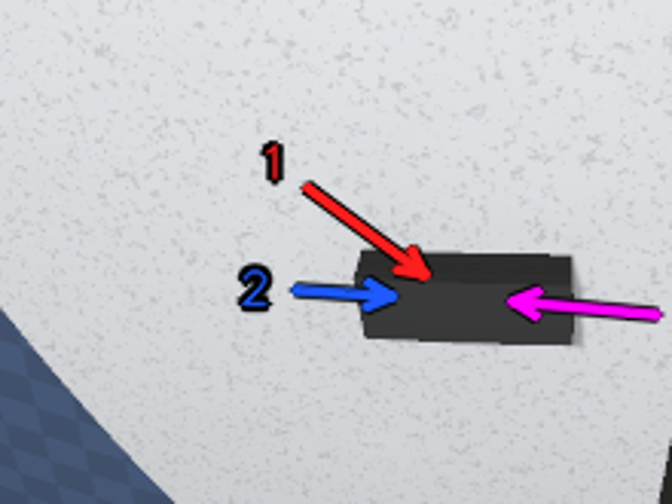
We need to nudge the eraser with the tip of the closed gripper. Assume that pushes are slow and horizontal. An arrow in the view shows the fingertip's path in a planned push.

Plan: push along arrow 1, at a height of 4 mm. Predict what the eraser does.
It slides, and turns counterclockwise by about 10° (seen from above).
